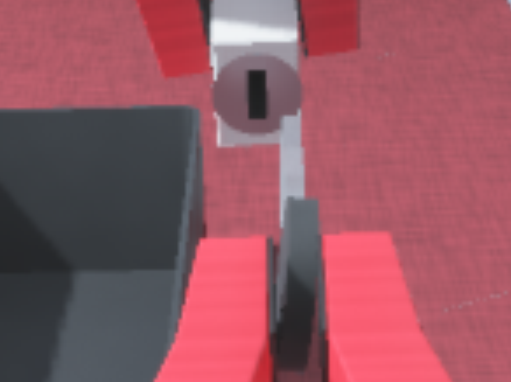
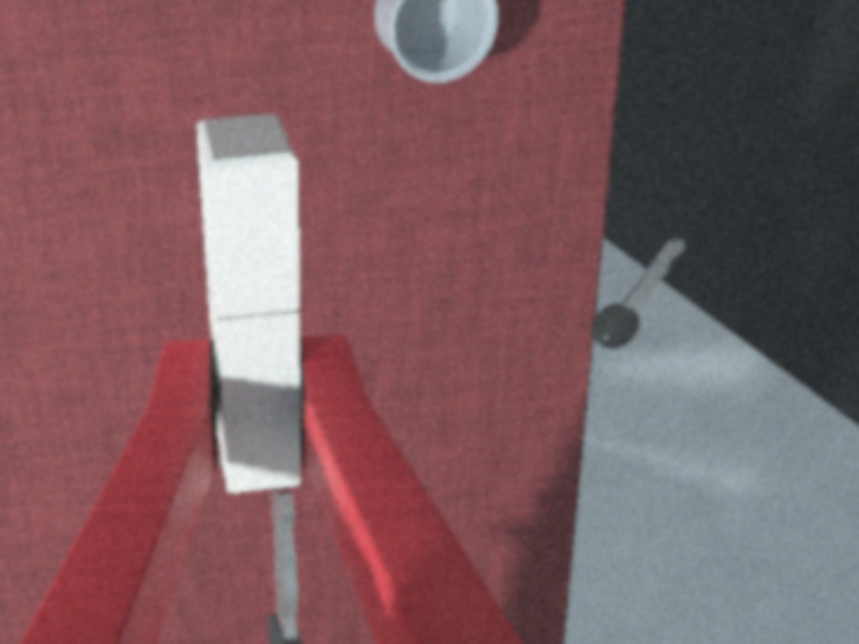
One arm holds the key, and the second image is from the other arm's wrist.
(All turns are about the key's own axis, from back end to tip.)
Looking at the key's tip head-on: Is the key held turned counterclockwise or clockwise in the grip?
counterclockwise

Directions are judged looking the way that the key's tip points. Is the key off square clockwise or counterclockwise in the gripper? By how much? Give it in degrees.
7° clockwise

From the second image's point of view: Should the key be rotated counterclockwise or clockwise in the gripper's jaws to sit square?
clockwise
